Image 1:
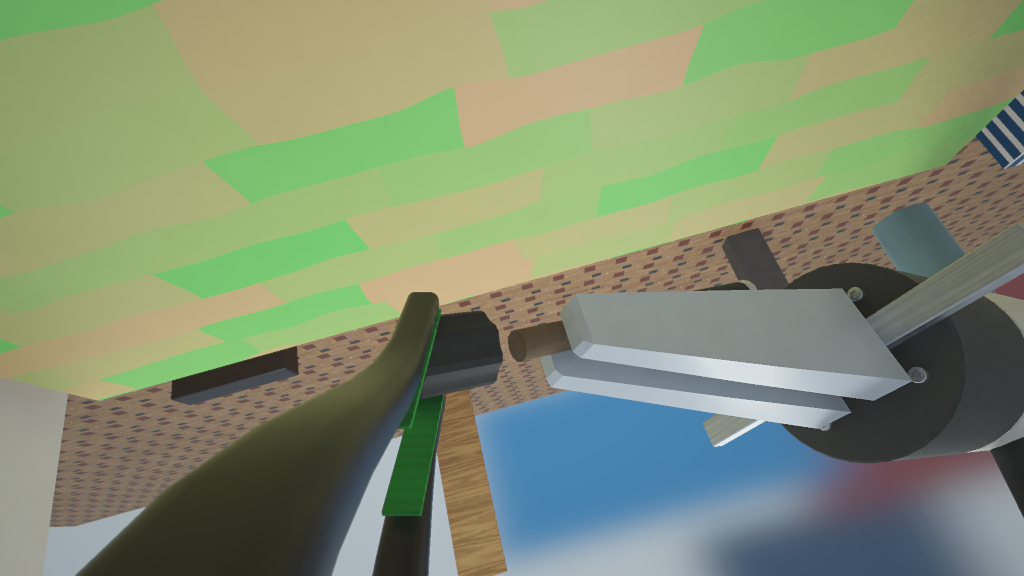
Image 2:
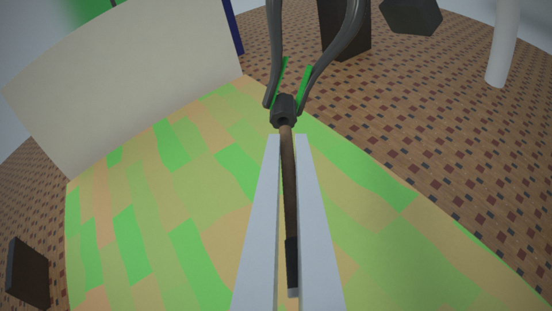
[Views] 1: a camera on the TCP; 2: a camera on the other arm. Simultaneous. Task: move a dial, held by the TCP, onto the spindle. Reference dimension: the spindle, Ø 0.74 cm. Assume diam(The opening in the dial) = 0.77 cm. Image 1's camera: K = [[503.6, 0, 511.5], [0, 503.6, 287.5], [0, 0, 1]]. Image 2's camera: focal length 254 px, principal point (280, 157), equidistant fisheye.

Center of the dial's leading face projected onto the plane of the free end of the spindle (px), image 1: (512, 341)
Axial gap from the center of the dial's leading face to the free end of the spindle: 8.2 mm
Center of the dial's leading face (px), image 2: (283, 121)
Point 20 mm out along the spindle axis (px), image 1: (437, 364)
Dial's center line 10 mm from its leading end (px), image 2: (283, 110)
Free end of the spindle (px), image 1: (517, 346)
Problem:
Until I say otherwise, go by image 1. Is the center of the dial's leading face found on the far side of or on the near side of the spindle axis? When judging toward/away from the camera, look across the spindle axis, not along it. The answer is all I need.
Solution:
Far side
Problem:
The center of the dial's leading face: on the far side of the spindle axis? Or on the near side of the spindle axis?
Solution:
Far side
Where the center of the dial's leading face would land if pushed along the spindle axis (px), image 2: (284, 131)
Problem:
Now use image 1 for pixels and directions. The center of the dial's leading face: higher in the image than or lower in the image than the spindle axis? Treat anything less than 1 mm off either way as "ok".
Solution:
Higher
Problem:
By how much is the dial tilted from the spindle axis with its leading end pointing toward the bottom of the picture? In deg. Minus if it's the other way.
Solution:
3
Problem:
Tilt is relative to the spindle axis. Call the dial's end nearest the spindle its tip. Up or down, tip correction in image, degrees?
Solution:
Up 3°
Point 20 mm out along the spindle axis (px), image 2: (283, 105)
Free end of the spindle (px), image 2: (285, 129)
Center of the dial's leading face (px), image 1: (482, 348)
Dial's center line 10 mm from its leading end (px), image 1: (441, 354)
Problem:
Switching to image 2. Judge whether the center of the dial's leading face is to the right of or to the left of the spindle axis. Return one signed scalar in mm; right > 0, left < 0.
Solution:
-0.7
